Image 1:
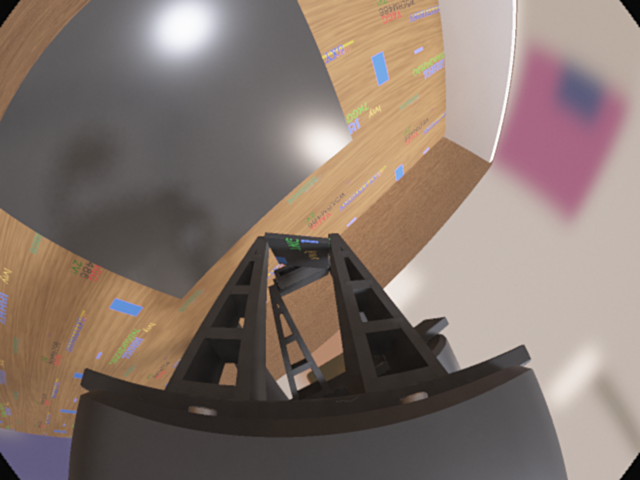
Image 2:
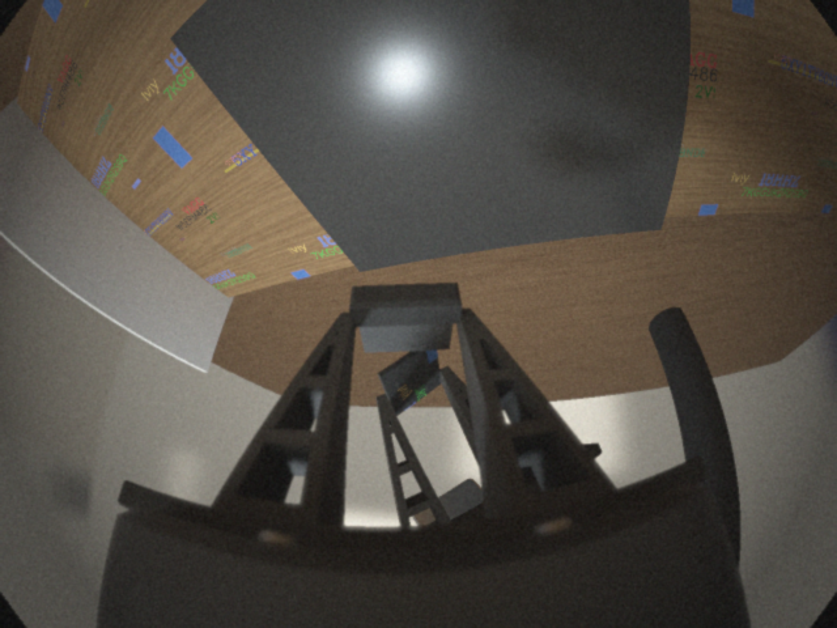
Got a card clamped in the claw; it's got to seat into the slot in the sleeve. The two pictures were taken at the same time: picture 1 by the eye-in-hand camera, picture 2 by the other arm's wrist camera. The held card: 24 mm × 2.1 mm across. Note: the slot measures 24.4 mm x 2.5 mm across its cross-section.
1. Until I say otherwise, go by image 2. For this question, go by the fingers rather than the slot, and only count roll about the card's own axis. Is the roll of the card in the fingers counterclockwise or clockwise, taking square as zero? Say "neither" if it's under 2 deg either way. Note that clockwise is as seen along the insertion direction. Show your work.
Across its leading end, its midline runs from (378, 375) to (434, 337)
Square in the fingers, that would run from (375, 370) to (437, 341)
So it's rolled about 10° clockwise
So: clockwise
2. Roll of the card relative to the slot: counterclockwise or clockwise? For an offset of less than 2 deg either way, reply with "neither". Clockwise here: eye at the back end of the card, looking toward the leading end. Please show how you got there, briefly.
Across its leading end, its midline runs from (378, 375) to (434, 337)
Matched to the slot, that would run from (373, 359) to (442, 351)
So it's rolled about 34° clockwise
So: clockwise
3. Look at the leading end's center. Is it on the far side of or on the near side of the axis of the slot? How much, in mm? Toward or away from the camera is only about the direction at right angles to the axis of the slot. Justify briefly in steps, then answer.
Image 2: leading end at (407, 355), slot at (406, 343)
Image 1: leading end at (303, 264), slot at (301, 264)
Let g be the gap along the axis, d the offset away from image 2's camera, and s the offset to the right in image 2
s ≈ 0.0 mm
In image 2 it looks 4.2 mm out along the axis: 0.59 g - 0.8 d = 4.2
In image 1 it looks -0.2 mm out along the axis: 0.39 g + 0.82 d - 0.42 s = -0.2
Solving: g = 4.1 mm, d = -2.2 mm
So: near side, 2.2 mm
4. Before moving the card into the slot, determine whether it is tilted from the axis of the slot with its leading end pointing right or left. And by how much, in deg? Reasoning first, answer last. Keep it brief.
Leading end at (407, 355)
30 mm back along its center line: (417, 396)
If it were straight, that would be at (408, 395)
The difference has a component of 8.7 px right
At about 2.37 px/mm, that's 8.7 / 2.37 = 3.7 mm
Its back end leans asin(3.7 / 30) = 7° that way, so its leading end points left
So: left, 7 deg
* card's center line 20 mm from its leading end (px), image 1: (299, 249)
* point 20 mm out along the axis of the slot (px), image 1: (301, 246)
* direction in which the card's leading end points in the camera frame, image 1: [0.02, 0.41, 0.91]
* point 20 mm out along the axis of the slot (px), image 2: (408, 374)
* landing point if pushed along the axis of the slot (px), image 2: (407, 348)
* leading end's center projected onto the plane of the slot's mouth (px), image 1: (303, 268)
